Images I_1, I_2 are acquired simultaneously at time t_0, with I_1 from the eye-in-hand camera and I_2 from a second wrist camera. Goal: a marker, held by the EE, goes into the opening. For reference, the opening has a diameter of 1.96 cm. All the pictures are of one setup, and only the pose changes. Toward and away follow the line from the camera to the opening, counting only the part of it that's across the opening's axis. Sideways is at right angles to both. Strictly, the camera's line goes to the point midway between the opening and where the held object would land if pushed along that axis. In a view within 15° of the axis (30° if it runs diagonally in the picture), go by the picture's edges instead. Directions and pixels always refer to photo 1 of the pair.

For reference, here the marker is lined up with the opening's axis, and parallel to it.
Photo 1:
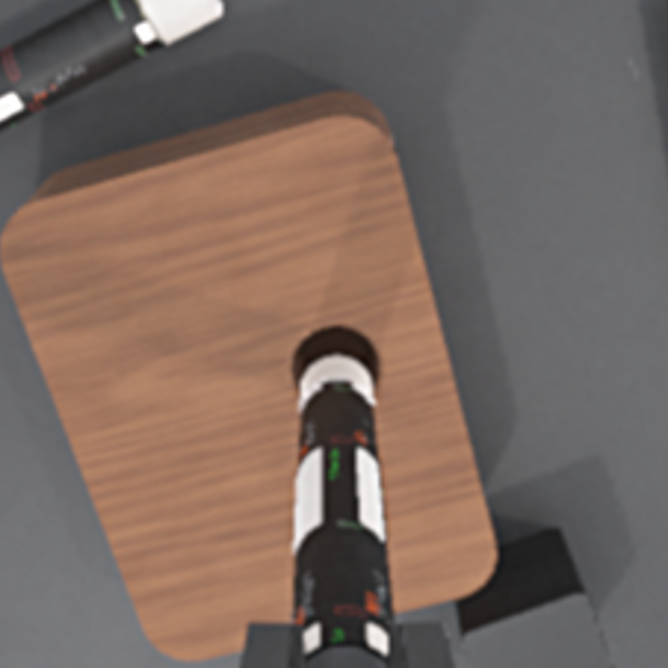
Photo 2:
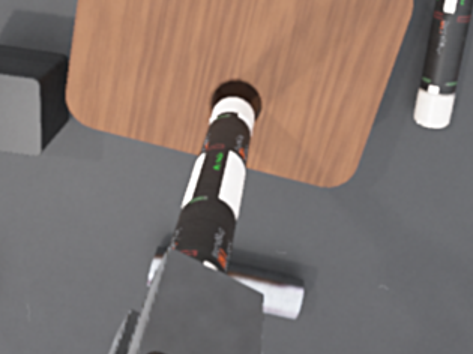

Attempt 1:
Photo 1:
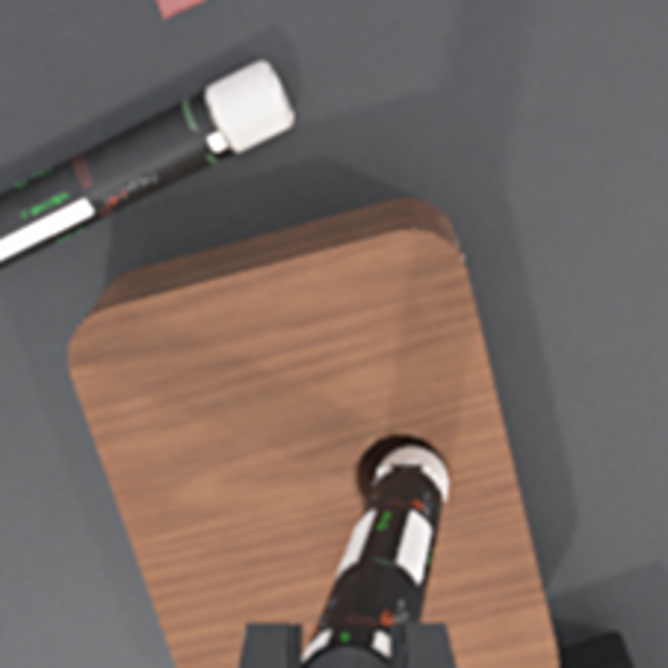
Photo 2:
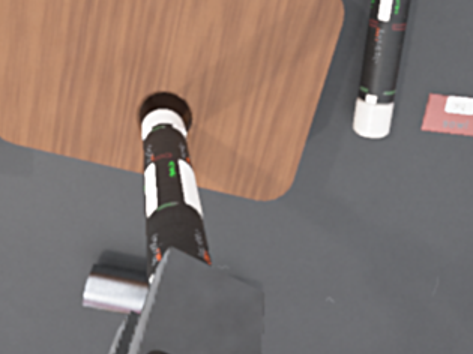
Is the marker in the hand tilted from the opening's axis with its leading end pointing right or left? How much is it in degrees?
5° right

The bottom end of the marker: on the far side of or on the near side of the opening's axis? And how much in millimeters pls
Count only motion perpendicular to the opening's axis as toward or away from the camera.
0.6 mm to the near side

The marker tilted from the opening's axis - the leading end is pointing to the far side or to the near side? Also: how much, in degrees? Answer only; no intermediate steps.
8° to the far side
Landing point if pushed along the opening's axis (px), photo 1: [412, 473]
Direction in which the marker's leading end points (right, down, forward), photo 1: [0.14, -0.25, 0.96]

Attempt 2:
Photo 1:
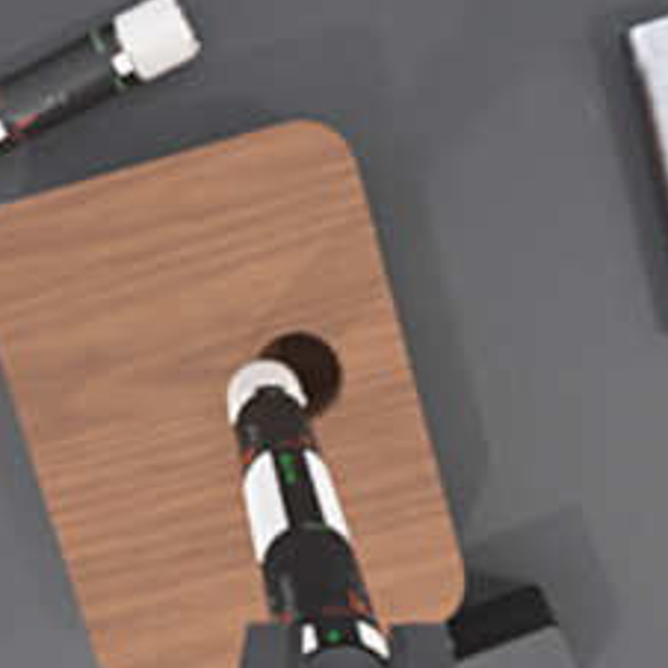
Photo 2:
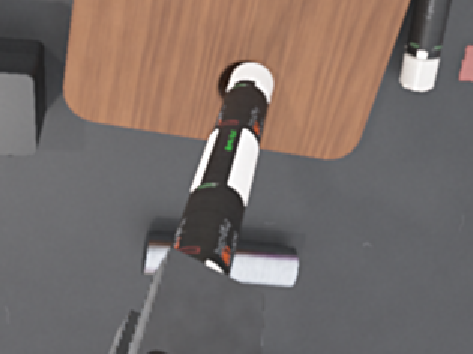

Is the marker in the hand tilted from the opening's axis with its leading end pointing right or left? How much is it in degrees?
9° left

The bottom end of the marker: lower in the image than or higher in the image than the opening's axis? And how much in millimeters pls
2.2 mm lower

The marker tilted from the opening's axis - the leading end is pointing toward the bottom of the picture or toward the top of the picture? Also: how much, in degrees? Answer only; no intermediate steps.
13° up
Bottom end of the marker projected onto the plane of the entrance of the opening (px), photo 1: [267, 386]
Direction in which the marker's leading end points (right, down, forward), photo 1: [-0.13, -0.41, 0.90]

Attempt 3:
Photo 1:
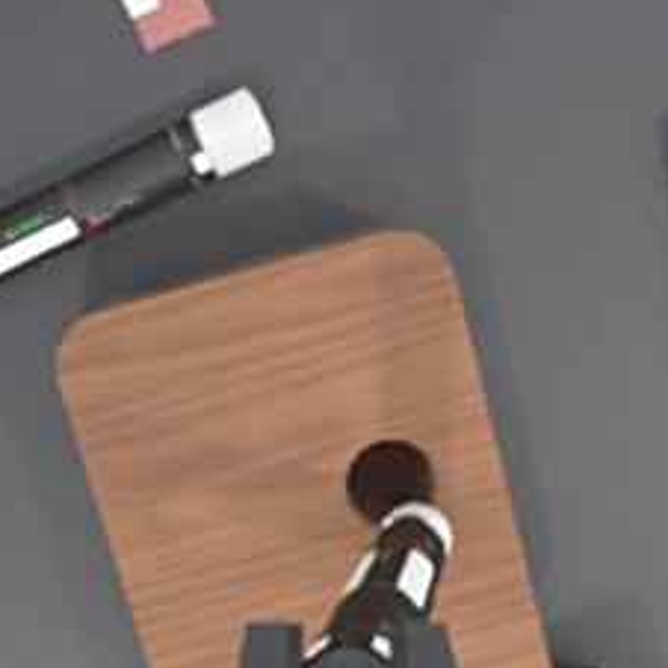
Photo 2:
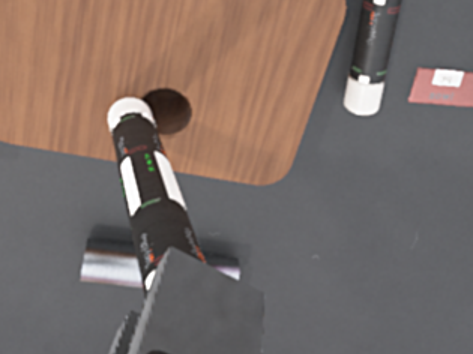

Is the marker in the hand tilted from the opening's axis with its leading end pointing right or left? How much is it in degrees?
9° right

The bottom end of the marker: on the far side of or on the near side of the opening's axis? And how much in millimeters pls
12.3 mm to the far side

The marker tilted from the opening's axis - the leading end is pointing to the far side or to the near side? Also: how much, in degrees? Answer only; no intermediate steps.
9° to the far side
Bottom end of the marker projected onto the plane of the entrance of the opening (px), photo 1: [413, 532]
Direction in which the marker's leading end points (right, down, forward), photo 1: [0.15, -0.15, 0.98]

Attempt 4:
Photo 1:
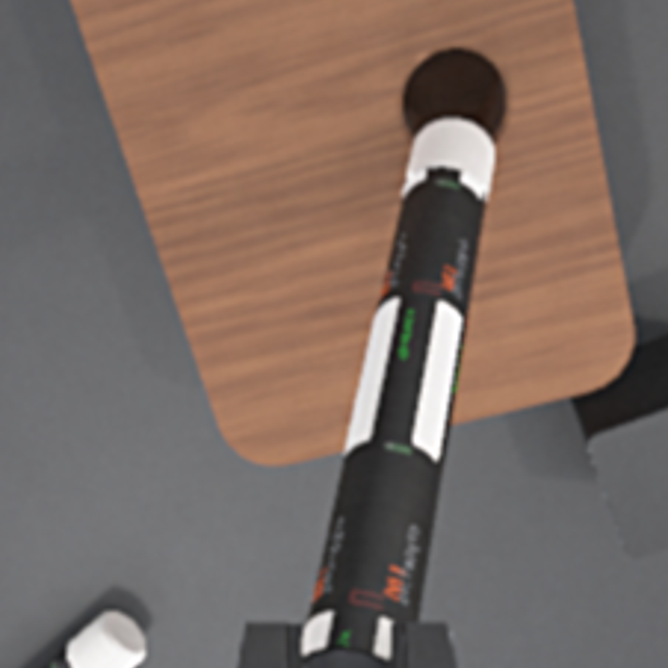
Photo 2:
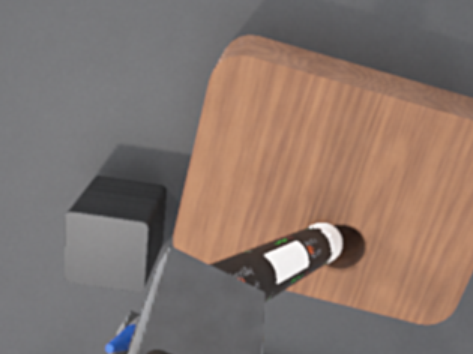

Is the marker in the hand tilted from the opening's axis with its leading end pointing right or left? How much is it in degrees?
9° right

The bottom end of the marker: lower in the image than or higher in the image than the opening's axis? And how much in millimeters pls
7.9 mm lower

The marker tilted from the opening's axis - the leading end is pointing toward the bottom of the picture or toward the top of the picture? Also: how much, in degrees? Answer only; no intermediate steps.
24° up
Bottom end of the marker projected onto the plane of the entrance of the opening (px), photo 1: [453, 146]
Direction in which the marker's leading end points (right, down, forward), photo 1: [0.18, -0.77, 0.62]

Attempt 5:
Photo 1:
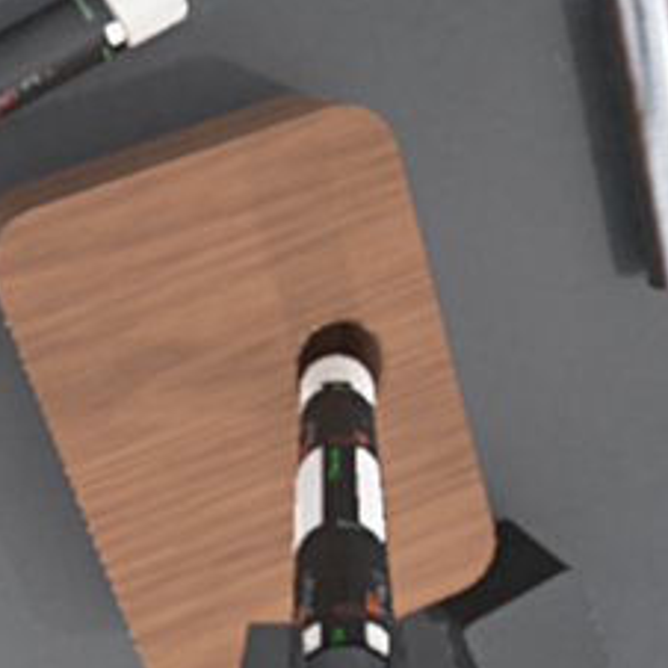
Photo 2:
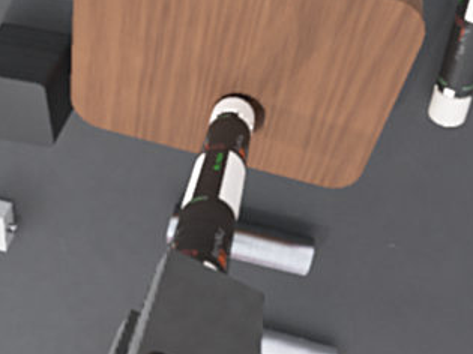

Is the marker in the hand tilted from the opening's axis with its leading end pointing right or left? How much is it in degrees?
18° right

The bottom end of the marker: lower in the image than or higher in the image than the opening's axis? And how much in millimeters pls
3.1 mm lower

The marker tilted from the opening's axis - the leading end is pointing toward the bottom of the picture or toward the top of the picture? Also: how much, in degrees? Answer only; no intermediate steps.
4° up
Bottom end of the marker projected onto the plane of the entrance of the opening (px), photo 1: [327, 381]
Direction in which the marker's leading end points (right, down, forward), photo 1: [0.00, -0.42, 0.91]
